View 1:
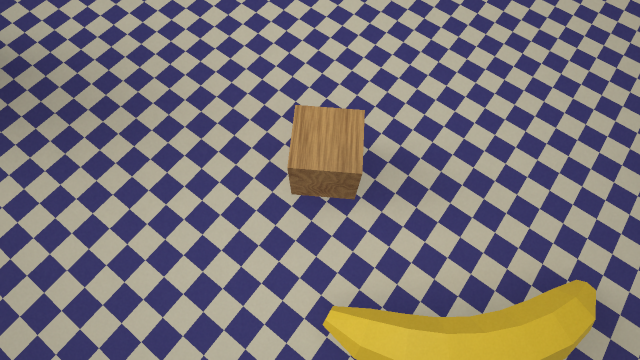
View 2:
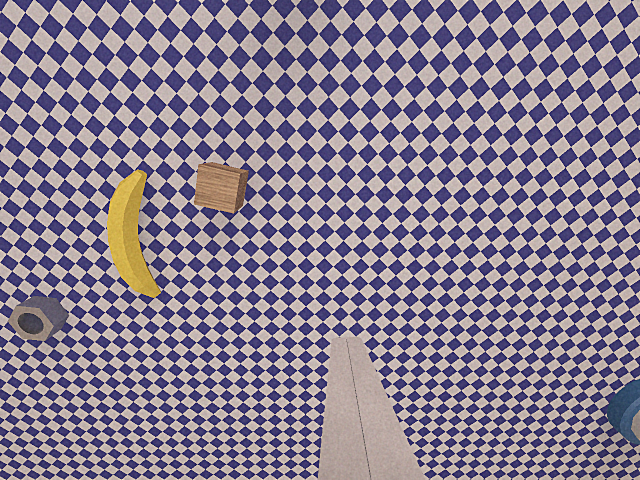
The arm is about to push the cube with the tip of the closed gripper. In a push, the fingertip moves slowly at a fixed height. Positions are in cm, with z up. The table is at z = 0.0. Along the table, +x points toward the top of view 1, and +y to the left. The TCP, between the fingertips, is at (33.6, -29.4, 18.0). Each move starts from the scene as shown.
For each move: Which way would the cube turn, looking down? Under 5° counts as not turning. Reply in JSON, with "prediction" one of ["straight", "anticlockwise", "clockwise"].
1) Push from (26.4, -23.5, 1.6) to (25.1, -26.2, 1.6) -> {"prediction": "clockwise"}
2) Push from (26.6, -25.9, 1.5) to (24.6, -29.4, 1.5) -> {"prediction": "clockwise"}
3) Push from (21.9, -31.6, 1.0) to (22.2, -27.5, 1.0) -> {"prediction": "clockwise"}
